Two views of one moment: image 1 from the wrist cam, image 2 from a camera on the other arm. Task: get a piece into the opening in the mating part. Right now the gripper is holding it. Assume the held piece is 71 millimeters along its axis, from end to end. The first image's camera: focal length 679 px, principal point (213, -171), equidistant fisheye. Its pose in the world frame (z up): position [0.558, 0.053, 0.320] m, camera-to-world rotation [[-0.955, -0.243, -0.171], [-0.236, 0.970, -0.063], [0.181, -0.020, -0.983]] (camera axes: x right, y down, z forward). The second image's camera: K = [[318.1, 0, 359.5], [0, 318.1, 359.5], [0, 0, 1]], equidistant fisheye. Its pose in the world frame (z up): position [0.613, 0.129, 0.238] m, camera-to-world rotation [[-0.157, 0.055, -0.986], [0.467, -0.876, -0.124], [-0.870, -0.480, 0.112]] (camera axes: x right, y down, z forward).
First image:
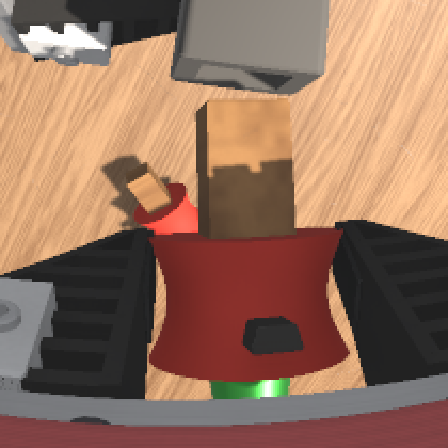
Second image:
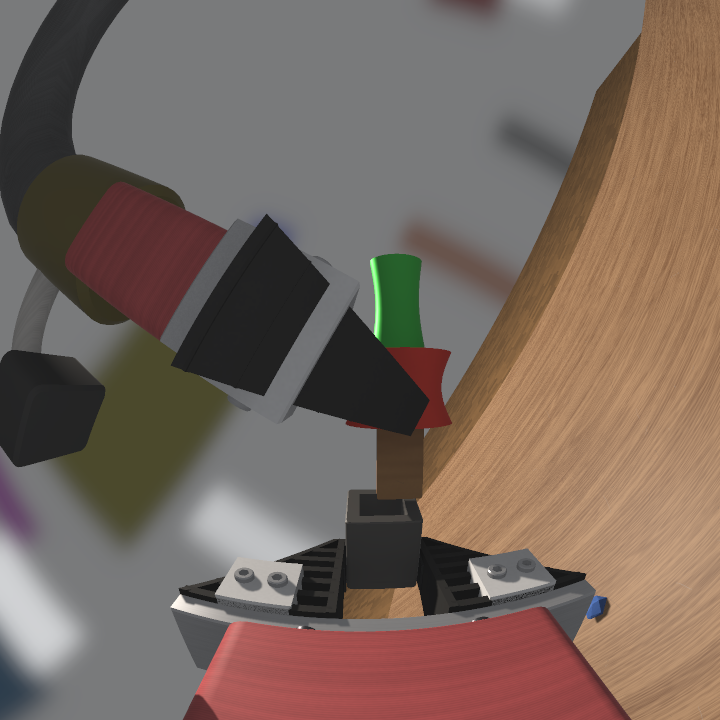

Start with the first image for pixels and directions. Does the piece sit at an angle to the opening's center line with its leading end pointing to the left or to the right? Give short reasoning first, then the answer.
Leading end at (240, 104)
30 mm back along its center line: (246, 286)
If it were straight, that would be at (217, 286)
The difference has a component of 28.9 px to the right
At about 6.55 px/mm, that's 28.9 / 6.55 = 4.4 mm
Its tail end leans asin(4.4 / 30) = 8° that way, so its leading end points to the left
=> left

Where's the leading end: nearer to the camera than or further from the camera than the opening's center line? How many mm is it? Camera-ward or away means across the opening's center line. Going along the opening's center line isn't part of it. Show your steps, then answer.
The first image: leading end at (240, 104), opening at (241, 78)
The second image: leading end at (397, 492), opening at (382, 504)
Let g be the gap along the axis, d the offset away from the first image's camera, and s the offset to the right in the first image
s ≈ 0.3 mm
In the first image it looks 4.3 mm out along the axis: 0.98 g + 0.19 d = 4.3
In the second image it looks 4.6 mm across the axis (right is positive): 0.98 d - 0.21 s = 4.6
Solving: g = 3.5 mm, d = 4.8 mm
=> 4.8 mm further

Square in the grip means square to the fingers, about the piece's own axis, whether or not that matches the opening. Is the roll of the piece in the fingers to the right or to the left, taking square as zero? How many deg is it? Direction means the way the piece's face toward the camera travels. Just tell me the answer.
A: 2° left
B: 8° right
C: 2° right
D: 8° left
B

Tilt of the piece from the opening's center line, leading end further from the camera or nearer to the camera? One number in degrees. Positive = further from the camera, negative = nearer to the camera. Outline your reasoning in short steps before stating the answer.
If it were straight, the piece would be seen about 81° from end-on
It's seen about 83° from end-on
Its tail end leans 83 - 81 = 2° further from the camera, so its leading end points nearer to the camera
=> -2
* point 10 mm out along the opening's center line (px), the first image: (234, 141)
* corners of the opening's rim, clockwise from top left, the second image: (359, 494), (402, 493), (408, 514), (359, 515)
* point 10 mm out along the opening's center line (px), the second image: (383, 474)
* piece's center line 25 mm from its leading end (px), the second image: (398, 410)
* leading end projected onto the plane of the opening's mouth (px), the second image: (397, 502)
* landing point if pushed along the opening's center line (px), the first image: (242, 84)

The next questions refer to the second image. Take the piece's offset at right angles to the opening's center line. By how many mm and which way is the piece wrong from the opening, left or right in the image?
4.6 mm right

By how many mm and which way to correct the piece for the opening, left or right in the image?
4.6 mm left
